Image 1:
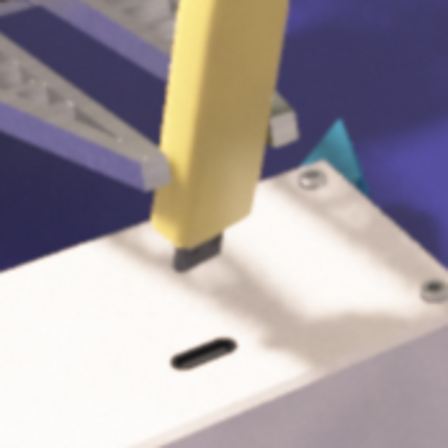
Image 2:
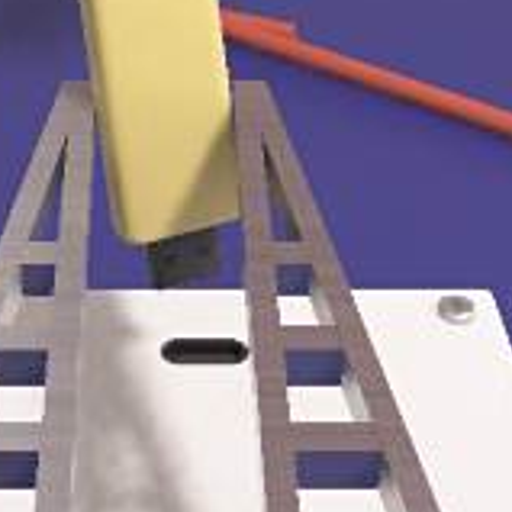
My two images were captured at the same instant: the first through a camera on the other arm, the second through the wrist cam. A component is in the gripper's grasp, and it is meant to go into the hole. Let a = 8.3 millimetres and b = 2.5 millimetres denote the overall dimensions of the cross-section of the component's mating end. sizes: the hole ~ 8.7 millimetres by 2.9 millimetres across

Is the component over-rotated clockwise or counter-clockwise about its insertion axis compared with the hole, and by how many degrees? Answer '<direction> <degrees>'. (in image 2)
counter-clockwise 16
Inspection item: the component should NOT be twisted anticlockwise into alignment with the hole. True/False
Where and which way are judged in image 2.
True
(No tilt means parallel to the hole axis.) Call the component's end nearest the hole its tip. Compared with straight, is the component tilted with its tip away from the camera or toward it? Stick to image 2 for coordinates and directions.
It's tilted with its tip toward the camera.
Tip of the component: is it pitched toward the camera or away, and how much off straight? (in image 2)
Toward, 8°
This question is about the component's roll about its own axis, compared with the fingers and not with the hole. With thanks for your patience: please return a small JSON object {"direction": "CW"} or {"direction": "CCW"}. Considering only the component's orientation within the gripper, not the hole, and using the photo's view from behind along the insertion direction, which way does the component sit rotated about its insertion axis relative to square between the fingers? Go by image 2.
{"direction": "CCW"}
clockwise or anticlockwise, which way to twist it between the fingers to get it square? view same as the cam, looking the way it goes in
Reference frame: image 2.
clockwise
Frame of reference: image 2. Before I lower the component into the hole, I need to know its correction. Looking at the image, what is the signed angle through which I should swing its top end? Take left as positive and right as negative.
-8°
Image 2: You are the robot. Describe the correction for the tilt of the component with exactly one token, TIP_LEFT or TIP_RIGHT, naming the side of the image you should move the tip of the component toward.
TIP_LEFT
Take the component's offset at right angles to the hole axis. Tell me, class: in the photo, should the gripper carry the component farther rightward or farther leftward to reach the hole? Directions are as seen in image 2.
It should carry it farther rightward.
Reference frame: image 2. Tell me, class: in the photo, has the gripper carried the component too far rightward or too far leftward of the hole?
It has carried it too far leftward.
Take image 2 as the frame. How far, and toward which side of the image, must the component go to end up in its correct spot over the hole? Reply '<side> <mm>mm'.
right 2.0mm
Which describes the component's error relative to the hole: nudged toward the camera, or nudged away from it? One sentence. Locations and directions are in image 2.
It's nudged toward the camera.
